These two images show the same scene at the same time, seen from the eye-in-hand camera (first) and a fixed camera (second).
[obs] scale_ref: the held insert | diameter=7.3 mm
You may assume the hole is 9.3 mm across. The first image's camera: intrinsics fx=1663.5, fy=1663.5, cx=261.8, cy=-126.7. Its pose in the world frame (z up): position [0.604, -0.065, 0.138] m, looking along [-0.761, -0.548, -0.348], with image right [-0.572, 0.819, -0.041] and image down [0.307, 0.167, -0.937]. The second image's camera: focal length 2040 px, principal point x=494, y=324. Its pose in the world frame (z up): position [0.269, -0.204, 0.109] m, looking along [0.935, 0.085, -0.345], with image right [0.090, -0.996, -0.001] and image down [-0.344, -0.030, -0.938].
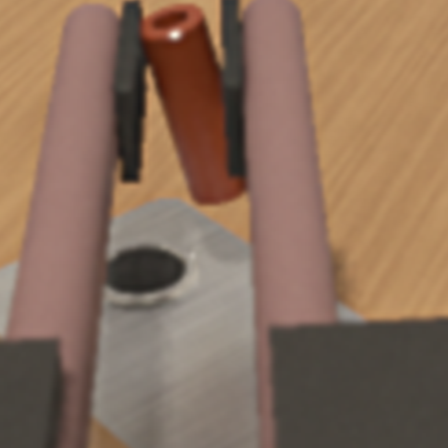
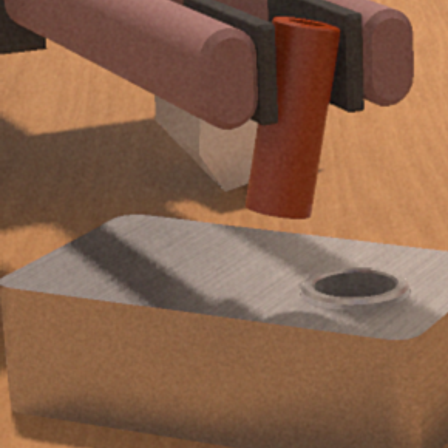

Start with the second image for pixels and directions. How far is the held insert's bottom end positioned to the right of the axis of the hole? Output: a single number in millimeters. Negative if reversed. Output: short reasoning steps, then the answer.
Tip at x=278, y=211, hole at x=355, y=283
Gap along the axis ≈ 10.0 mm
Pushed straight in, it lands at x=281, y=297
Its miss has a component of 73.8 px to the left
Scale that way ≈ 8.94 px/mm
Offset = 73.8 / 8.94 = 8.3 mm
=> -8.3

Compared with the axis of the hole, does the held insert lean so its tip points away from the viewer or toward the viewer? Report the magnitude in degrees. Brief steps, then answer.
If it were straight, the held insert would be seen about 73° from end-on
It's seen about 79° from end-on
Its rear end leans 79 - 73 = 6° away from the viewer, so its tip points toward the viewer
=> 6 degrees toward

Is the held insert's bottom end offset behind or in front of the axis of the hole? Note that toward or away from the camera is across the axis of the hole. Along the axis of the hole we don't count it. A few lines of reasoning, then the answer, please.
The second image: tip at x=278, y=211, hole at x=355, y=283
The first image: tip at x=221, y=186, hole at x=143, y=269
Let g be the gap along the axis, d the offset away from the second image's camera, and s the offset to the right in the second image
s ≈ -8.3 mm
In the second image it looks 8.1 mm out along the axis: 0.95 g + 0.33 d + 0.01 s = 8.1
In the first image it looks 7.9 mm out along the axis: 0.83 g - 0.47 d + 0.28 s = 7.9
Solving: g = 10.0 mm, d = -4.1 mm
=> in front

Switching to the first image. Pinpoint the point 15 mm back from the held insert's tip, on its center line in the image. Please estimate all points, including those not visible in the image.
x=184, y=67

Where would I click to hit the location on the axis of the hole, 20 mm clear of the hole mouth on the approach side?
x=130, y=108

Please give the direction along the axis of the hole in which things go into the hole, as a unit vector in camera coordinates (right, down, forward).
[0.04, 0.94, 0.35]

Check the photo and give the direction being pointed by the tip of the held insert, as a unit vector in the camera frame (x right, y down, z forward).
[0.25, 0.90, 0.36]

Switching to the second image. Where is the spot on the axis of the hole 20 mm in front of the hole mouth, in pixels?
x=350, y=111

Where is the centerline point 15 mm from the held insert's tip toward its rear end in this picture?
x=299, y=76

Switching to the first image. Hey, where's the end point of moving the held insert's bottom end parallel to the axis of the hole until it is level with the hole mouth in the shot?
x=226, y=264
